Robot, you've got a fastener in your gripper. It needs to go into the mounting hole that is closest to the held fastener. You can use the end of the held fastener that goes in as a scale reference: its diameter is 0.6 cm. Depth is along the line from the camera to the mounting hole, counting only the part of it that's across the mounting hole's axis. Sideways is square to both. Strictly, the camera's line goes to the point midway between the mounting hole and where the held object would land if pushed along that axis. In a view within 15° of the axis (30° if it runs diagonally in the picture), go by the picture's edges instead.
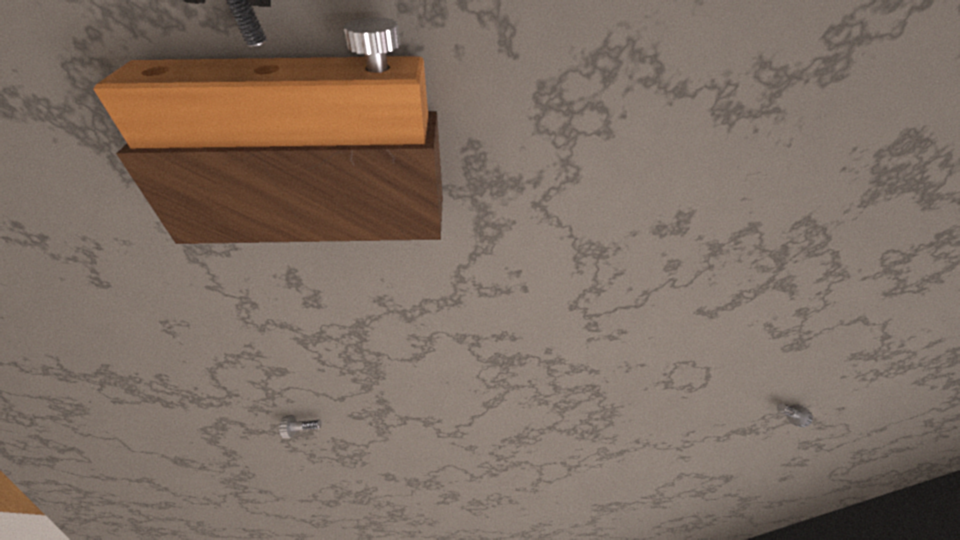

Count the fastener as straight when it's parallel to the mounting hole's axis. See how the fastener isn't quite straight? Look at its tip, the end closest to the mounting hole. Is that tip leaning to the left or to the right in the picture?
Right
